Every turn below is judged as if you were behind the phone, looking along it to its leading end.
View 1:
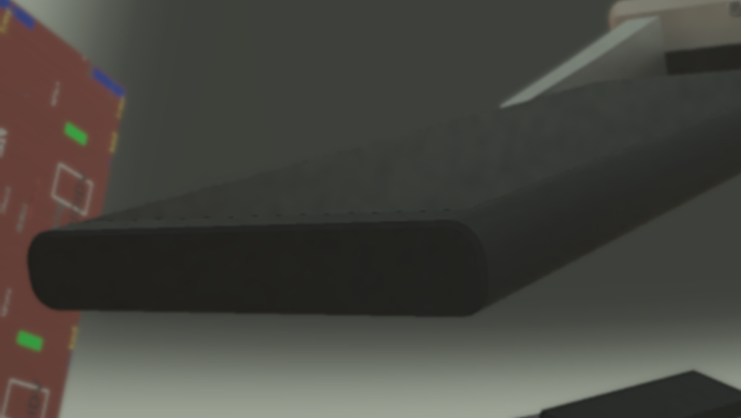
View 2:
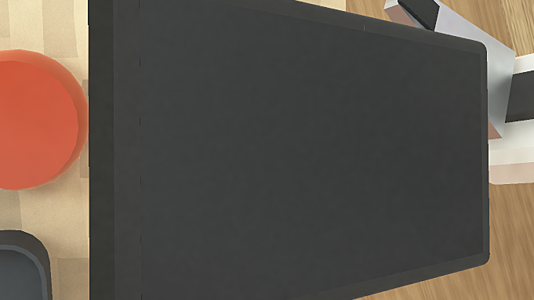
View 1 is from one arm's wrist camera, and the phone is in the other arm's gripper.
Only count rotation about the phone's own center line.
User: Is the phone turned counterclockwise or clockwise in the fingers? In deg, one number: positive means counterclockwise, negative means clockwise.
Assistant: +1

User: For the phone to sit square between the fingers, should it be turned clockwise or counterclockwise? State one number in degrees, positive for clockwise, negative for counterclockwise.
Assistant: +1
